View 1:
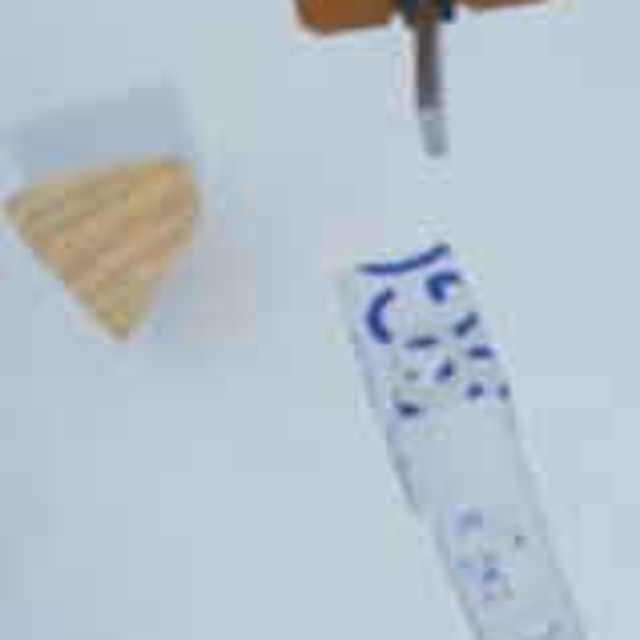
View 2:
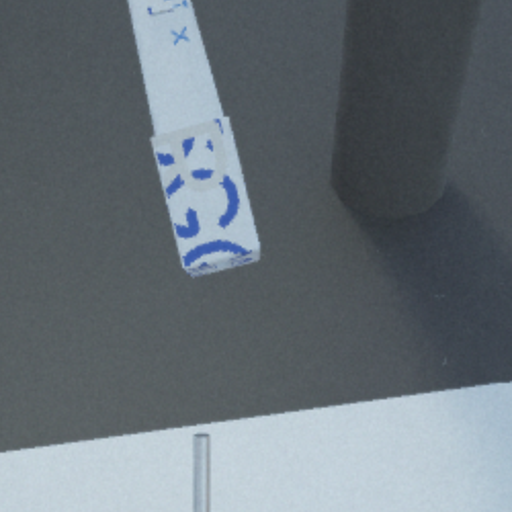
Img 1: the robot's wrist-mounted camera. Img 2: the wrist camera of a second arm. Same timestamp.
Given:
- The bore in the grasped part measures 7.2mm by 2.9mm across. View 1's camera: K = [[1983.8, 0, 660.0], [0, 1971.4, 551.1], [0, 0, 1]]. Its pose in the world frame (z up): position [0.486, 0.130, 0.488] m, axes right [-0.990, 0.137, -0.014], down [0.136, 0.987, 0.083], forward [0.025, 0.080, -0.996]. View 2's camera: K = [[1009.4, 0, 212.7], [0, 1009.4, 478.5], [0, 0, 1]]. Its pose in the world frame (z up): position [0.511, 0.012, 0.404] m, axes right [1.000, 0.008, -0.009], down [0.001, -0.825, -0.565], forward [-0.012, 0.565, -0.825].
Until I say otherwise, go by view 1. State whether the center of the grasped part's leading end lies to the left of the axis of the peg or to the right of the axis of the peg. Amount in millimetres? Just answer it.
left, 3.2 mm

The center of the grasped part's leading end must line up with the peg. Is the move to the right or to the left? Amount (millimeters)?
right, 3.2 mm

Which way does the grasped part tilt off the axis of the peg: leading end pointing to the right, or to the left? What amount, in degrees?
left, 14°

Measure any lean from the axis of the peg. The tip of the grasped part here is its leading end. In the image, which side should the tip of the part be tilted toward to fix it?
Right

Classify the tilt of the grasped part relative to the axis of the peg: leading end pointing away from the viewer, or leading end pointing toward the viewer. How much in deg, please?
away, 2°

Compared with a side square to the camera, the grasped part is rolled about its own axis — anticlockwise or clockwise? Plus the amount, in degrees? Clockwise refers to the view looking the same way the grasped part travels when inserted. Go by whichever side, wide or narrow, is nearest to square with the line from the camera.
clockwise, 5°
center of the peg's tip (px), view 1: [432, 133]
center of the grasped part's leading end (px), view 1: [405, 312]
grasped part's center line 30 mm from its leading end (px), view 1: [496, 550]
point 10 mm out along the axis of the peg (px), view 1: [434, 201]
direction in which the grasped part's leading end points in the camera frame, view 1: [-0.33, -0.74, 0.58]
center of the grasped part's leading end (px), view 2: [223, 264]
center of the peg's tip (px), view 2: [201, 435]
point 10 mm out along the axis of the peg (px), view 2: [201, 366]
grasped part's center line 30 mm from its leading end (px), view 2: [172, 53]
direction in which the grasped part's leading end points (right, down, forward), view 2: [0.24, 0.96, 0.11]
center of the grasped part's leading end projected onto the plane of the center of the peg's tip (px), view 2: [223, 435]
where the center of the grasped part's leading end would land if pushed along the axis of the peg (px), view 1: [400, 136]

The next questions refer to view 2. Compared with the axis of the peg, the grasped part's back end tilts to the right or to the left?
left
